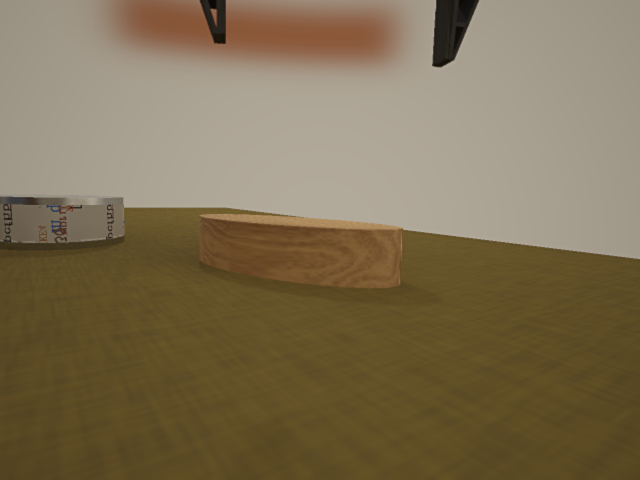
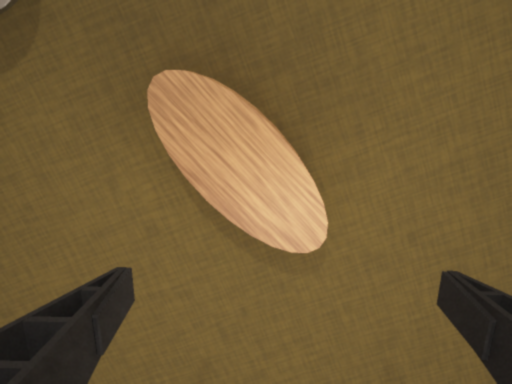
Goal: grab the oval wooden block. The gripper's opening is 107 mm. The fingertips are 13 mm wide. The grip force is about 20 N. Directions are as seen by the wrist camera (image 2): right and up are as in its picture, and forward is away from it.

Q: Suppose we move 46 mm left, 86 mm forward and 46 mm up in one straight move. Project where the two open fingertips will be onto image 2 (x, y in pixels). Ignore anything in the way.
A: (104, 168) and (286, 169)

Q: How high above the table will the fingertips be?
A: 16 mm

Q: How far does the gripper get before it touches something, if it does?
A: About 96 mm

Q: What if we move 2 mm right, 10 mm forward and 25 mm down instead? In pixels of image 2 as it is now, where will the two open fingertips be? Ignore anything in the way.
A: (146, 344) and (429, 347)

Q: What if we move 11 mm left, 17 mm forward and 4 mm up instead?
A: (120, 262) and (389, 265)

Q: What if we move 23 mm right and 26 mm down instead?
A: (198, 356) and (503, 360)

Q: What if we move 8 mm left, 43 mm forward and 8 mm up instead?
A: (146, 244) and (375, 247)

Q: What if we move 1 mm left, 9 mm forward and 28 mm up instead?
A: (139, 203) and (424, 206)

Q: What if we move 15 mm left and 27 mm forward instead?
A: (120, 268) and (371, 270)

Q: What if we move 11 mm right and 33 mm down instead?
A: (165, 377) and (470, 381)

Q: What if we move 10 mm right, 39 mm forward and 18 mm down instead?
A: (183, 301) and (416, 303)
